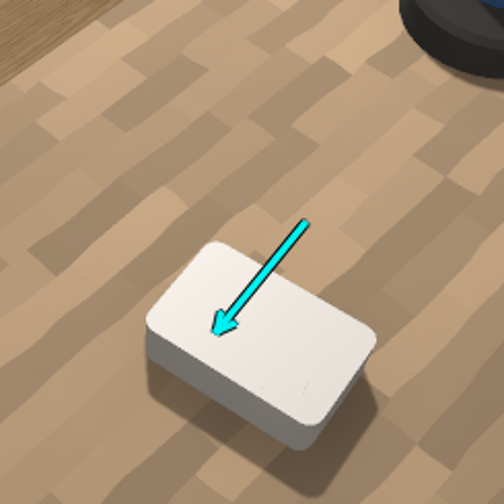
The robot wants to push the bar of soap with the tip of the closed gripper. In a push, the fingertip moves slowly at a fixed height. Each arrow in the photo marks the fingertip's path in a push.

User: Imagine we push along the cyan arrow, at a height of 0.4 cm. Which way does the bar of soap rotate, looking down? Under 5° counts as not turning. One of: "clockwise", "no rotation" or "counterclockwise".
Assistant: counterclockwise
